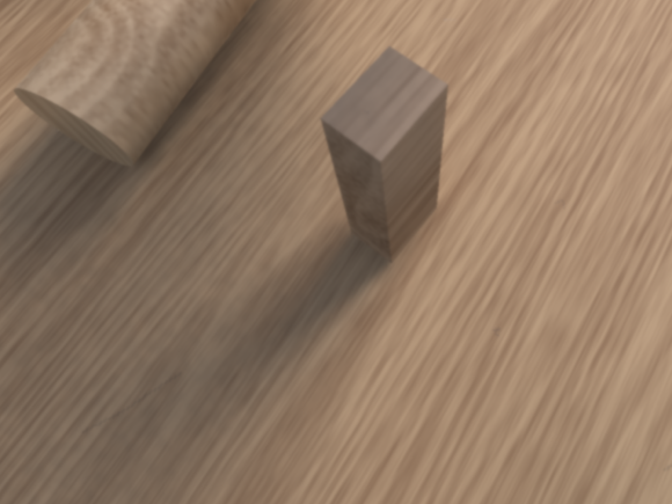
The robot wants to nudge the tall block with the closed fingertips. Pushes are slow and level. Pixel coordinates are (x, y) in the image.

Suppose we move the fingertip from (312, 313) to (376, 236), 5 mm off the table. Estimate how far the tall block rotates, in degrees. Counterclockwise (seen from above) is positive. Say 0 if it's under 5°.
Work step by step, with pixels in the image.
In the image, it goes mostly up.
The center of mass is at (390, 172). Projected to the push's height, it's at (394, 215).
The push's line passes through the center of mass.
Pushing up, through the center of mass, slides it with almost no turn.
Answer: 0
